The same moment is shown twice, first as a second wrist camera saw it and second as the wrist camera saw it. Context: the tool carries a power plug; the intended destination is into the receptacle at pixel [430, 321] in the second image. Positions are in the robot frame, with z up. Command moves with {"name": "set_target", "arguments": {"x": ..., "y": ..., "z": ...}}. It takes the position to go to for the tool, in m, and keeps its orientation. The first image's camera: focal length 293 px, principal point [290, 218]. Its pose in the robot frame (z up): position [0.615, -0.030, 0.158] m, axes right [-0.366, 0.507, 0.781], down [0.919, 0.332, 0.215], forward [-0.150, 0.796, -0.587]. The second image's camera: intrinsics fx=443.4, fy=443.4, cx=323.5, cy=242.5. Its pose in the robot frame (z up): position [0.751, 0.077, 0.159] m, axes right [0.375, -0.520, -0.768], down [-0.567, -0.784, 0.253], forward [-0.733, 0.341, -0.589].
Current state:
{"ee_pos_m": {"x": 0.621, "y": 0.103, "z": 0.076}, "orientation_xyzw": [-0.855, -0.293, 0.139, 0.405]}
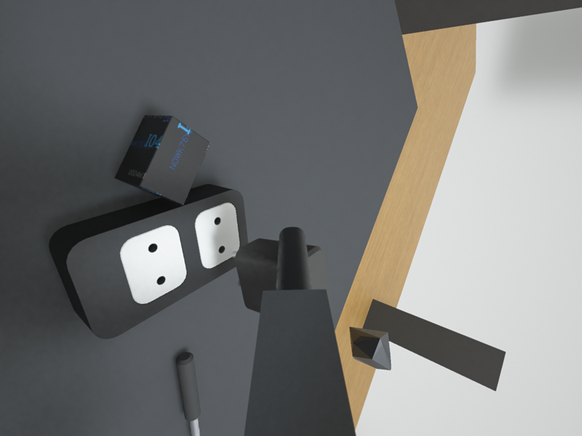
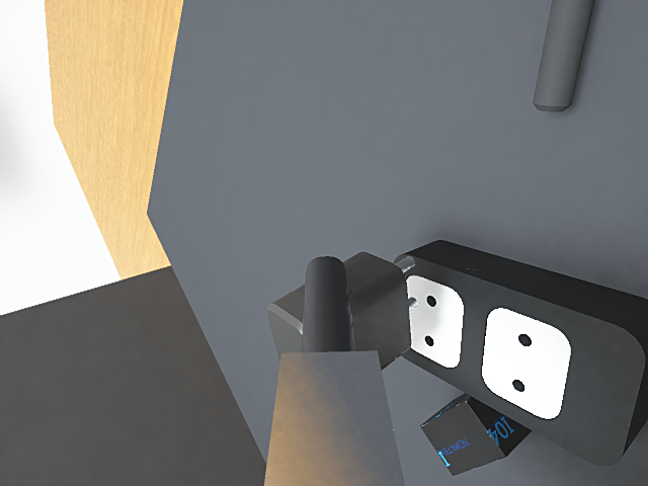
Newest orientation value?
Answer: [-0.855, -0.293, 0.139, 0.405]

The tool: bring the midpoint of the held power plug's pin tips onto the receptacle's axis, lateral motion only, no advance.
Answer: {"name": "set_target", "arguments": {"x": 0.606, "y": 0.088, "z": 0.076}}
